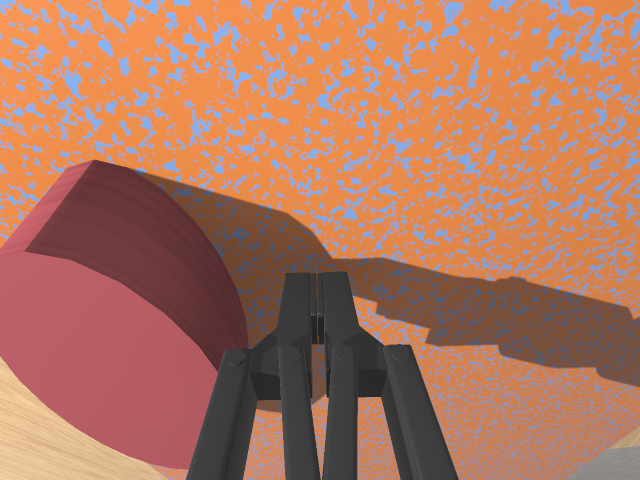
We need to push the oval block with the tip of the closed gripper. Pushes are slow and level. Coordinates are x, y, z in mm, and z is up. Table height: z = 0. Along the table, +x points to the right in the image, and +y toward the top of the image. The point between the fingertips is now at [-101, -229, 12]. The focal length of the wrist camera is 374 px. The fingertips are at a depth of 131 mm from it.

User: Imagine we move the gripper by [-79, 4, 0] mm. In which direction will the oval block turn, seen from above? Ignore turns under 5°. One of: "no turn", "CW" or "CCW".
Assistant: CCW

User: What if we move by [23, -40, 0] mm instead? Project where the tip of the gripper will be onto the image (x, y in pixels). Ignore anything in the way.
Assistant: [371, 346]

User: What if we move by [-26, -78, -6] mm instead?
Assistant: [266, 377]

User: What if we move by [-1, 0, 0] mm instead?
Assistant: [315, 288]
